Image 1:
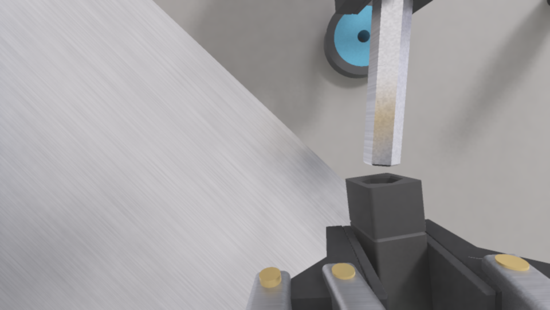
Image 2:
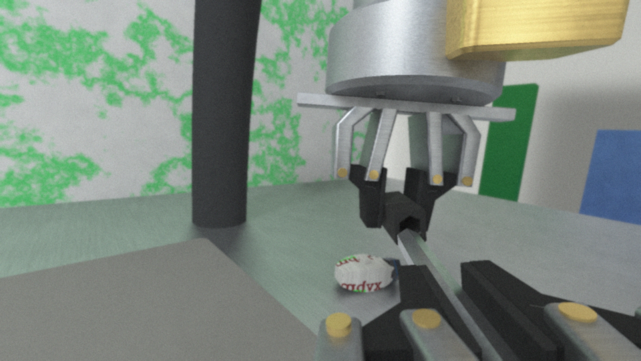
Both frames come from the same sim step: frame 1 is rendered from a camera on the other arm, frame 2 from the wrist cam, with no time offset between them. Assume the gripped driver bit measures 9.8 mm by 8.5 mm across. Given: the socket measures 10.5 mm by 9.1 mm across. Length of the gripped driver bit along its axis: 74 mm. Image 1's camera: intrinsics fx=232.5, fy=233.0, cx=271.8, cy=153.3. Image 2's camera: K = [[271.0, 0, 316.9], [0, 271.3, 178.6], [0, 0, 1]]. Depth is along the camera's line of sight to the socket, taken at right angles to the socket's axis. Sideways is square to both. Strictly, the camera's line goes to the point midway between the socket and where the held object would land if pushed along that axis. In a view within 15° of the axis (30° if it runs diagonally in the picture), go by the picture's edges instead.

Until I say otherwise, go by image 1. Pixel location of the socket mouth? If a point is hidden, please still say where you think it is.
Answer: (379, 179)
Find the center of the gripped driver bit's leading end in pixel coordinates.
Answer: (380, 164)
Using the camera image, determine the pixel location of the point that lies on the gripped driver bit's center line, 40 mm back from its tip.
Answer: (390, 18)
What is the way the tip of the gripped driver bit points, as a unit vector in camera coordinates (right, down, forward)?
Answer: [-0.01, 0.99, 0.13]
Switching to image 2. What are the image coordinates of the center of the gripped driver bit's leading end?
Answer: (407, 238)
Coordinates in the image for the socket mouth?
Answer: (410, 227)
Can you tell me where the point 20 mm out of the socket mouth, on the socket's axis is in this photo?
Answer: (430, 247)
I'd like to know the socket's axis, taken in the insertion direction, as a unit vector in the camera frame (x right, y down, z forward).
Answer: [-0.03, -0.19, 0.98]
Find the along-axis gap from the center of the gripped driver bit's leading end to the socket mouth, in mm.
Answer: 3.6 mm
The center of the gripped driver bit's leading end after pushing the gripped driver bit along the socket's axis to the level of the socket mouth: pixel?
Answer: (404, 235)
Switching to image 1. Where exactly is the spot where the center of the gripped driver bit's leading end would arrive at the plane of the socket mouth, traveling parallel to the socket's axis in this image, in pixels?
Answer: (382, 176)
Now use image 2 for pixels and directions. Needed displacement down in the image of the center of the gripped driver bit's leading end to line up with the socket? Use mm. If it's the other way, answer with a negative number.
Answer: -3.7
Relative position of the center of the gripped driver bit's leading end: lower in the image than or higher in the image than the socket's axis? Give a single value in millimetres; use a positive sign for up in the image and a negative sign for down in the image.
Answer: -3.7
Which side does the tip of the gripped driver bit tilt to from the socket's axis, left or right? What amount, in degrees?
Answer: right, 8°
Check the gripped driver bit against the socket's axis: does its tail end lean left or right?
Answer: left
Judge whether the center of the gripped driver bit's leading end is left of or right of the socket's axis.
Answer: left
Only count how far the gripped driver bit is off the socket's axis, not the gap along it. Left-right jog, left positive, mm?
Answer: -2.4 mm
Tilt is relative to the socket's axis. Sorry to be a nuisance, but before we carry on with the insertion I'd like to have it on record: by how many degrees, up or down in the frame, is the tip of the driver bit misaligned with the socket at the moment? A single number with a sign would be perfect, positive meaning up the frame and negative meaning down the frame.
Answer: -4°
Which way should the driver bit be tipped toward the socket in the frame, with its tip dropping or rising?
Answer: rising
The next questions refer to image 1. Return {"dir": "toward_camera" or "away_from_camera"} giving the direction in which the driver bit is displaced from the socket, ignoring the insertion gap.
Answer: {"dir": "away_from_camera"}
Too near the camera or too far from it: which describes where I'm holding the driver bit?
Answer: Too far from it.
